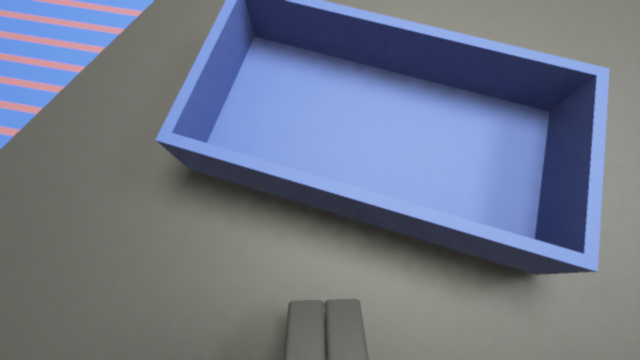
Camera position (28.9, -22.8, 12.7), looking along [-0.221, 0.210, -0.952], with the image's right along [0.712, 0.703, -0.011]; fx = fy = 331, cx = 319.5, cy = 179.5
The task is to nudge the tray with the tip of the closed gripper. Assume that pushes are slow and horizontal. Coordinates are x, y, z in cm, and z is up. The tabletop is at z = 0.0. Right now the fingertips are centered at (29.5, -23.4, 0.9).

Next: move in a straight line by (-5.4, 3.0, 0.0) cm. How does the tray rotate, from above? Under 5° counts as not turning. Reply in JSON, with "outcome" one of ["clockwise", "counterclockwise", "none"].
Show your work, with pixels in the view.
The push goes from (324, 314) to (277, 149).
In the view, it goes mostly up.
The center of mass is at (380, 128).
The push's line passes left of the center of mass.
Pushing up, left of the center of mass, turns it clockwise.
Answer: {"outcome": "clockwise"}
